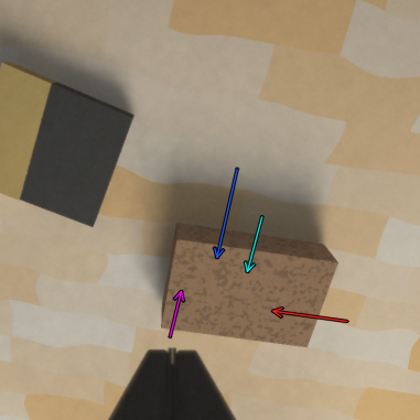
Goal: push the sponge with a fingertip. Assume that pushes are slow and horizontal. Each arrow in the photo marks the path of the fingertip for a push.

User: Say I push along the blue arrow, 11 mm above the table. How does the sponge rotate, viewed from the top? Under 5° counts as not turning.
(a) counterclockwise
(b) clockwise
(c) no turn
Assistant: a
